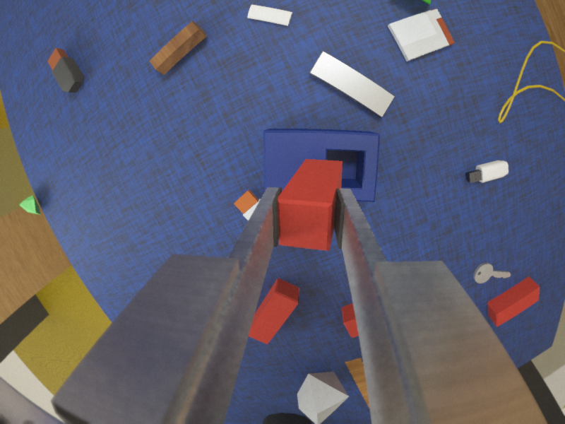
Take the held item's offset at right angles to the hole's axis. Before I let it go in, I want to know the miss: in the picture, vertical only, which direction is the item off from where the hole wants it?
Down

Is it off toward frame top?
No

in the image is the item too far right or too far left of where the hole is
too far left

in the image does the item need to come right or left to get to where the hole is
right

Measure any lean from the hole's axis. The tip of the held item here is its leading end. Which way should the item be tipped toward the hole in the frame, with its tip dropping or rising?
dropping

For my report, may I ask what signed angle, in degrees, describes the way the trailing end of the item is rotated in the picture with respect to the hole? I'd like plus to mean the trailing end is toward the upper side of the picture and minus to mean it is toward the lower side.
-7°

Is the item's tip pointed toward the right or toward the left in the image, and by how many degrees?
Toward the right, 10°
